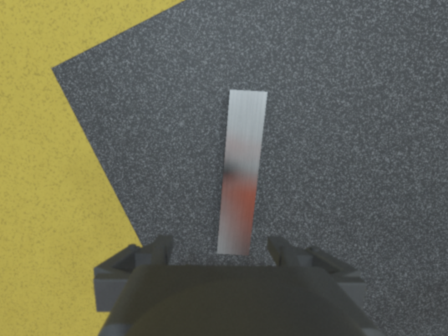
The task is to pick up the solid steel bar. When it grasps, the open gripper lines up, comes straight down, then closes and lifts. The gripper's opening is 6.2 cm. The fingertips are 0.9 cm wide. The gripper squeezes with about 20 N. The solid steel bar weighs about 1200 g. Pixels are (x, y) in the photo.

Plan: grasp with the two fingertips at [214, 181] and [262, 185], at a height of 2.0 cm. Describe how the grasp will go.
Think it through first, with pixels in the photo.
Way in: clear.
Between the pads: nothing. They close 0.3 cm short of it.
Answer: The fingers miss it, and close on air.
